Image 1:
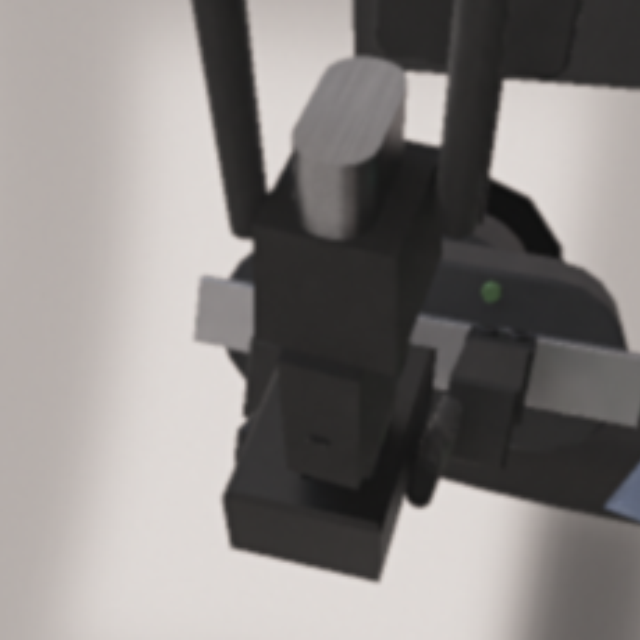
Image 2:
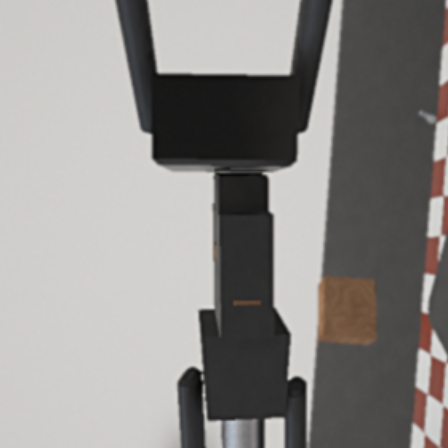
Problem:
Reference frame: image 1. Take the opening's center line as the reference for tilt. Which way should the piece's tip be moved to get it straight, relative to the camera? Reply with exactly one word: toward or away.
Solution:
toward
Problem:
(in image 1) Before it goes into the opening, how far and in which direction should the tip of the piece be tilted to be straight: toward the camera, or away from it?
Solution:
4° toward the camera
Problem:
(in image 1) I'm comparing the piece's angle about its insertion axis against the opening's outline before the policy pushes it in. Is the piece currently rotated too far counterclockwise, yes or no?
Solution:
No.
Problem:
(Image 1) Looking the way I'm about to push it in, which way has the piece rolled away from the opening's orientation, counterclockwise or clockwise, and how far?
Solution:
Clockwise, 3°.
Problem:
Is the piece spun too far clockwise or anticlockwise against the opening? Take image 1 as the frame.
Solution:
clockwise
